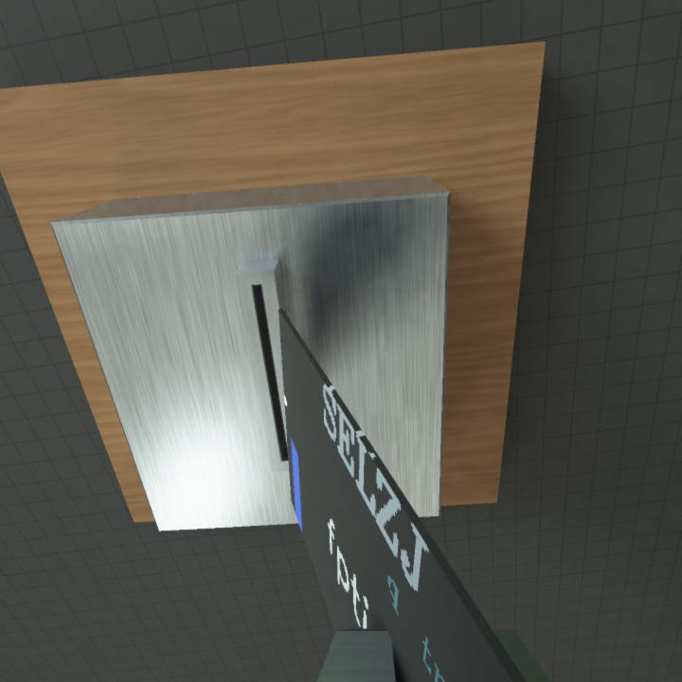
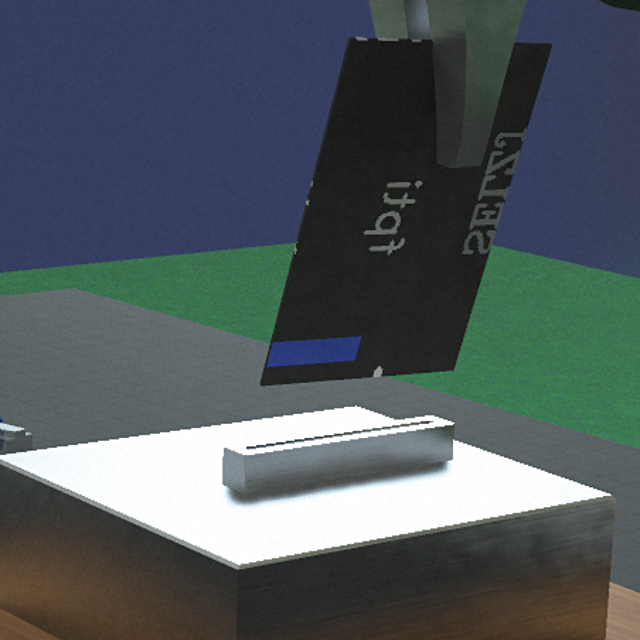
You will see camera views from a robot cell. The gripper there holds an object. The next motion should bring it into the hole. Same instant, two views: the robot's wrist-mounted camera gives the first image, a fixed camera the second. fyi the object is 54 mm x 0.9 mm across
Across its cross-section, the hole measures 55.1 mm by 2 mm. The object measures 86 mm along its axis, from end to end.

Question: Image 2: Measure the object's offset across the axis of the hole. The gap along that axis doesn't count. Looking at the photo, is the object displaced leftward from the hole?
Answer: No
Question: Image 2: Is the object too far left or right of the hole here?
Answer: right
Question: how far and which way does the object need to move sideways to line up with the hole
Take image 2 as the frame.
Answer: 3.4 mm left
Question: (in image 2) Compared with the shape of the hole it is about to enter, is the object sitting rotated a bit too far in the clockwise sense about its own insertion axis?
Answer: Yes
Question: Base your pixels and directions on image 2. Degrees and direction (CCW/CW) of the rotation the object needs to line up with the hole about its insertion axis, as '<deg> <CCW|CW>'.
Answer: 4 CCW
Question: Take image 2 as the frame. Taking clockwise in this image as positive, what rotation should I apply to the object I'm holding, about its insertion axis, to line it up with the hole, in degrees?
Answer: -4°
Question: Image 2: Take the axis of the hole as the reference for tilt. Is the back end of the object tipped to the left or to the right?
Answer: right
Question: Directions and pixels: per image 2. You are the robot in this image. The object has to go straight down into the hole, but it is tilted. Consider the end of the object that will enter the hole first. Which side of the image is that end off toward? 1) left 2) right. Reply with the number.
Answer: 1
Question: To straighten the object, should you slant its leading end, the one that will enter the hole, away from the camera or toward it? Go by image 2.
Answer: toward
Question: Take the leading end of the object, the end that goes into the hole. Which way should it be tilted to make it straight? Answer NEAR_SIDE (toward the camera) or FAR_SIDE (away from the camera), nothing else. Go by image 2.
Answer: NEAR_SIDE
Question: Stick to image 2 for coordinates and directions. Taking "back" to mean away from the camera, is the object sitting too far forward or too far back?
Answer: too far forward
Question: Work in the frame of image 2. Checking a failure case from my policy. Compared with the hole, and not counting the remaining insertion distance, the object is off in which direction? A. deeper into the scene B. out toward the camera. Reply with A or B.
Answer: B
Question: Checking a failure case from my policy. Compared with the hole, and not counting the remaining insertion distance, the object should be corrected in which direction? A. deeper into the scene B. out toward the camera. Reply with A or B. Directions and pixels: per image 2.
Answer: A
